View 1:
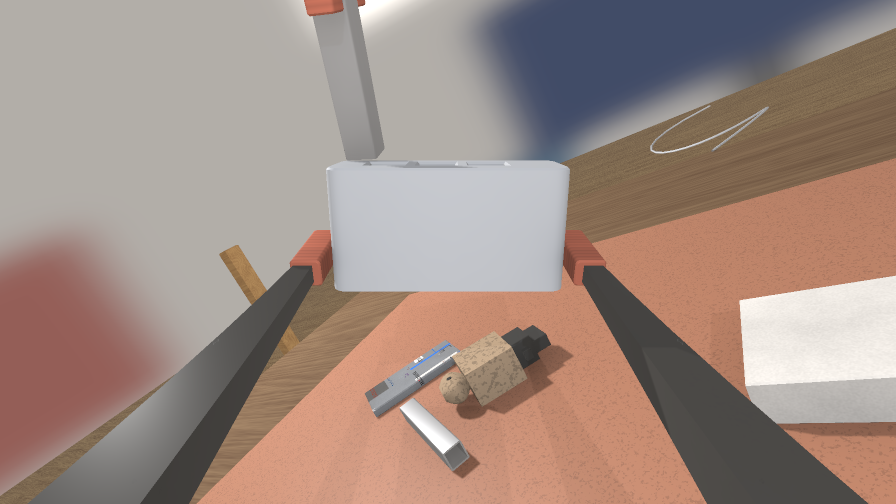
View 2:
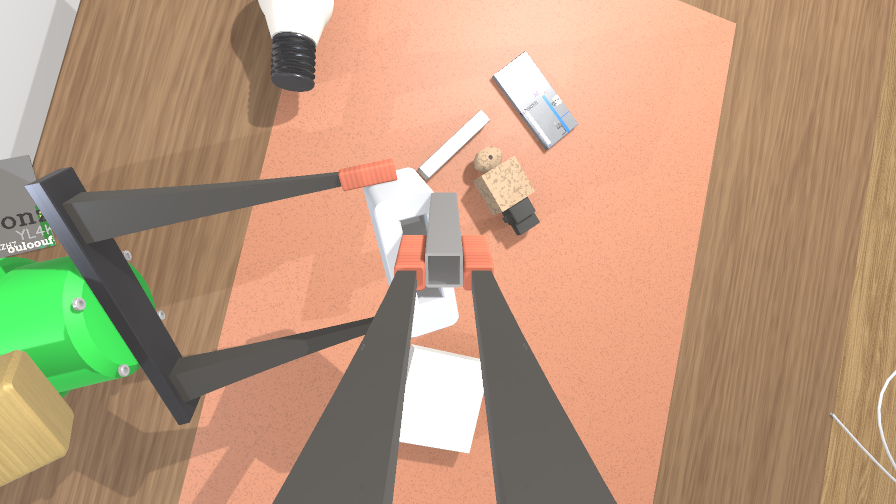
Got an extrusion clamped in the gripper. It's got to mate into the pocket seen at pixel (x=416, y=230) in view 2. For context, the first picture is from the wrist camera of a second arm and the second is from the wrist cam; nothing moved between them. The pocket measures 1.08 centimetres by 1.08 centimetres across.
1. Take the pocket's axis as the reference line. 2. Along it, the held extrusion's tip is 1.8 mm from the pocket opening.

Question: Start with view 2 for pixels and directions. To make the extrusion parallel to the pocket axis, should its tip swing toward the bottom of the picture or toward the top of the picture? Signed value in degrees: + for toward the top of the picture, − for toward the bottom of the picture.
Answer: 3
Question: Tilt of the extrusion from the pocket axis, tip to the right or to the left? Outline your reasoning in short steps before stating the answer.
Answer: Tip at [443, 205]
50 mm back along its center line: [444, 255]
If it were straight, that would be at [492, 261]
The difference has a component of 46.4 px to the left
At about 3.29 px/mm, that's 46.4 / 3.29 = 14.1 mm
Its back end leans asin(14.1 / 50) = 16° that way, so its tip points to the right
Answer: Right
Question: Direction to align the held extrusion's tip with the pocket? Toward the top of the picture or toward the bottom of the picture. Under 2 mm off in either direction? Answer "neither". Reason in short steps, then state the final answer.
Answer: Tip at [443, 205], pocket at [416, 230]
Gap along the axis ≈ 1.8 mm
Pushed straight in, it lands at [442, 203]
Its miss has a component of 23.8 px toward the top of the picture
Scale that way ≈ 2.36 px/mm
Offset = 23.8 / 2.36 = 10.1 mm
Answer: Down
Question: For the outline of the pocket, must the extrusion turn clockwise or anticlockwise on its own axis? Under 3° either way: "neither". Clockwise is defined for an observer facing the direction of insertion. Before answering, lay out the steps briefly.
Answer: Across its tip, its midline runs from [431, 205] to [456, 205]
Matched to the pocket, that would run from [431, 207] to [456, 202]
So it's rolled about 10° clockwise
Answer: Anticlockwise
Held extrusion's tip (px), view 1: [365, 153]
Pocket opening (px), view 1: [386, 163]
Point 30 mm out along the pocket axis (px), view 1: [382, 52]
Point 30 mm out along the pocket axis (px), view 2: [436, 263]
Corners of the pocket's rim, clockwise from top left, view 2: [400, 221], [426, 214], [431, 238], [406, 245]
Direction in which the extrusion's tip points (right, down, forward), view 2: [-0.01, -0.38, 0.92]
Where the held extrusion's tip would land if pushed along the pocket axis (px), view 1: [366, 159]
